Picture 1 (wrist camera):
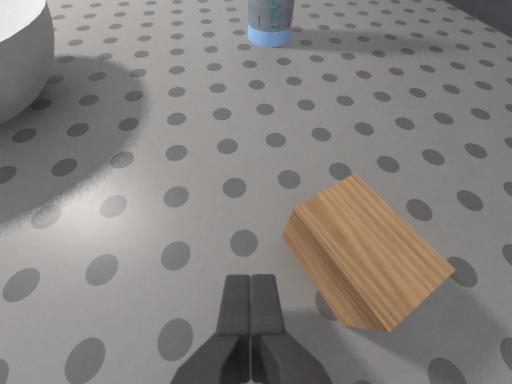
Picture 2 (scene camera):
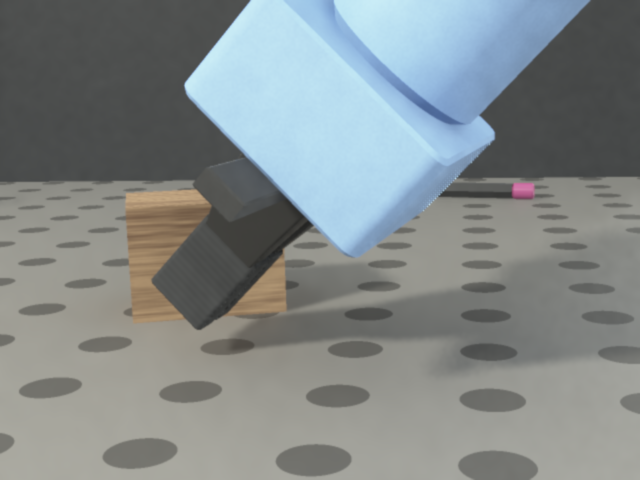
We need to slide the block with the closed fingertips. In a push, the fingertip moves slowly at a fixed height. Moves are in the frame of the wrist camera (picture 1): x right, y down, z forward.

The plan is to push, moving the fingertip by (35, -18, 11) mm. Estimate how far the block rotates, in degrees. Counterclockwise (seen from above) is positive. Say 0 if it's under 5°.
-19

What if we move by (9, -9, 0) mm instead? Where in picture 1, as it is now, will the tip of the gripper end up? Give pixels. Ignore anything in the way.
(270, 274)

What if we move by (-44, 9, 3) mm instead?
(156, 309)
